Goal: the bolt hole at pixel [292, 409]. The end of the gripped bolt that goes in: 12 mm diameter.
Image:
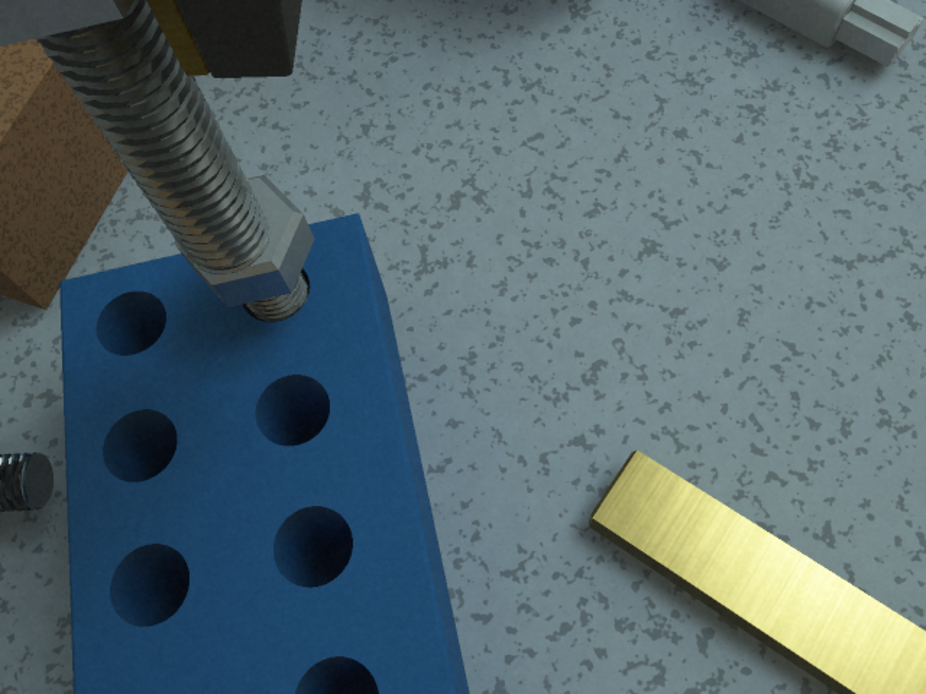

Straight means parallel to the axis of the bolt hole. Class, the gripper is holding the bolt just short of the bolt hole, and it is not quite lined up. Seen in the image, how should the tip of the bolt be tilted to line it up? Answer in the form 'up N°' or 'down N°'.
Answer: up 3°

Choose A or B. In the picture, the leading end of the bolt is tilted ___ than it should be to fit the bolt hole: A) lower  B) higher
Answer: A

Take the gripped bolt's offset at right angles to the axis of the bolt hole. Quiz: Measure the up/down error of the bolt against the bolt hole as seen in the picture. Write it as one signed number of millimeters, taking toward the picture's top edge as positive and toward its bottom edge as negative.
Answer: +10.4 mm

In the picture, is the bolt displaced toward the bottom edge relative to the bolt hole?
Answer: No

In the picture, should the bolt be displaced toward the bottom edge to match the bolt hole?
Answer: Yes

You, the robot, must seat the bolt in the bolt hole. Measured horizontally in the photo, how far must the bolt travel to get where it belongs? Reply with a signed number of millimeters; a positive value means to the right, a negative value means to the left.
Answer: -0.6 mm
